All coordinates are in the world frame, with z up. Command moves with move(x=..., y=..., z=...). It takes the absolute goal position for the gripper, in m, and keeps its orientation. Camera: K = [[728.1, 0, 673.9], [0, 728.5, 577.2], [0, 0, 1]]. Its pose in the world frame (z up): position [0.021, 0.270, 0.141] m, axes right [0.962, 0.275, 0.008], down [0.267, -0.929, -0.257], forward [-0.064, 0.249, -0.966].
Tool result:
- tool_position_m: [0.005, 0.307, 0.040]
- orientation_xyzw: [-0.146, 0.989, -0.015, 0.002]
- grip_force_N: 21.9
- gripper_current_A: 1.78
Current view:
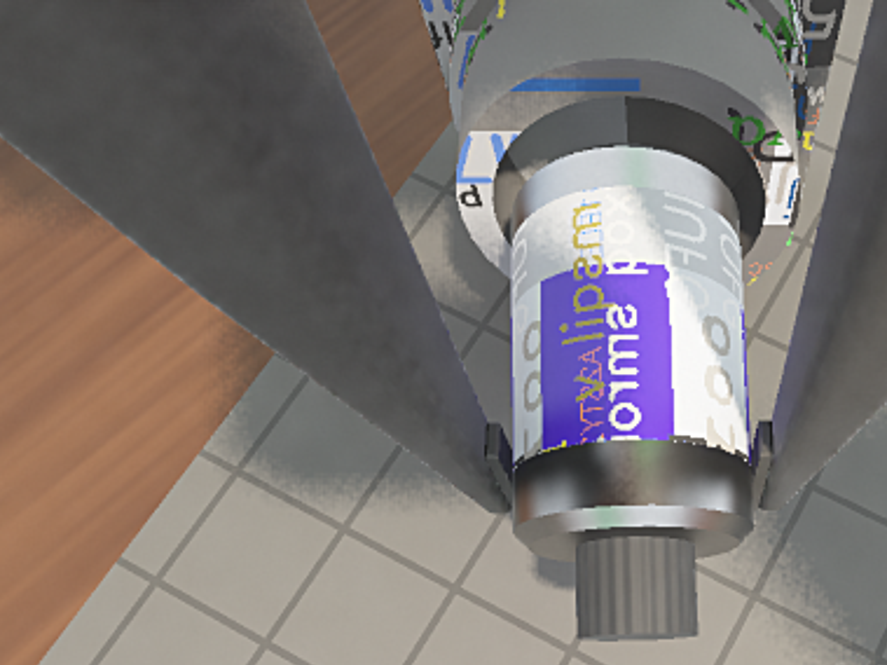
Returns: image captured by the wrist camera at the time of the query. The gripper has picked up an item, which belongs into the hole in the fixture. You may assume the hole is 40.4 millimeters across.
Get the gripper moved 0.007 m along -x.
move(x=-0.002, y=0.307, z=0.040)
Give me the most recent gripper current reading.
1.78 A
